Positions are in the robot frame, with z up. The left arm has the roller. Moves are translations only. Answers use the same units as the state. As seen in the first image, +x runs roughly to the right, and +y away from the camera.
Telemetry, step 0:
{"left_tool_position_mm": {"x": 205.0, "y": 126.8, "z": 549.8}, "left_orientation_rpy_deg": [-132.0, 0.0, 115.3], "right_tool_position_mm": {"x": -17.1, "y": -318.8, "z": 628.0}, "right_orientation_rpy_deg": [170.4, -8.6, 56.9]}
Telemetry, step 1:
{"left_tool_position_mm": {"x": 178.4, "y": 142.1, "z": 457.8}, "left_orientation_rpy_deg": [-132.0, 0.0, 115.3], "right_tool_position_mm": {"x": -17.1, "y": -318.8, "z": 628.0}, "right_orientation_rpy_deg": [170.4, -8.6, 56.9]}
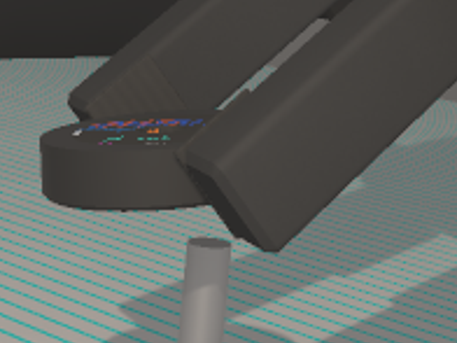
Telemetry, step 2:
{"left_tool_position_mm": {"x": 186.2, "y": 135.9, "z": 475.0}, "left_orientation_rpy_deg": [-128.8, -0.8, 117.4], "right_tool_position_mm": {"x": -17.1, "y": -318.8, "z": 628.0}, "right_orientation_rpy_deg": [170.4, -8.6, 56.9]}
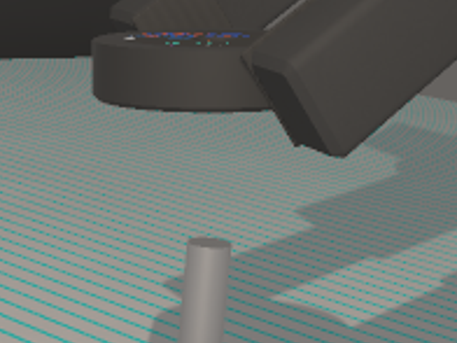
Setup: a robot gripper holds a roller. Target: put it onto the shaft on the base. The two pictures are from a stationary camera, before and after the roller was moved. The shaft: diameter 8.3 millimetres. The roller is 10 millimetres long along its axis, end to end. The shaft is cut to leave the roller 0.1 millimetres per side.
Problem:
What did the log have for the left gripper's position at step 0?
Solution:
{"x": 205.0, "y": 126.8, "z": 549.8}

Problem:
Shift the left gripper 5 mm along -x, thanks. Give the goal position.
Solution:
{"x": 181.2, "y": 135.9, "z": 475.0}
